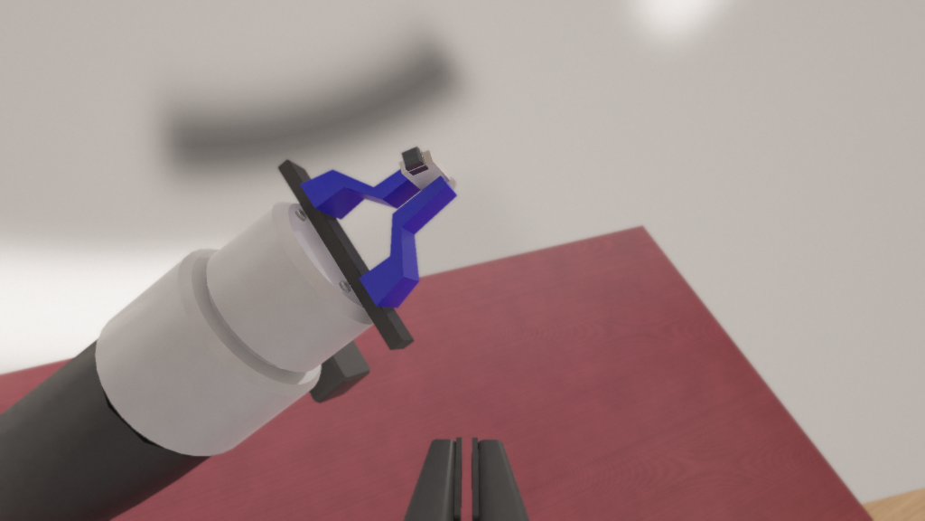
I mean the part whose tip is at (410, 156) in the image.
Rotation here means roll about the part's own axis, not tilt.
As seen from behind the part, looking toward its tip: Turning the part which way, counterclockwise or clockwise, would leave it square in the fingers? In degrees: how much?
18° clockwise
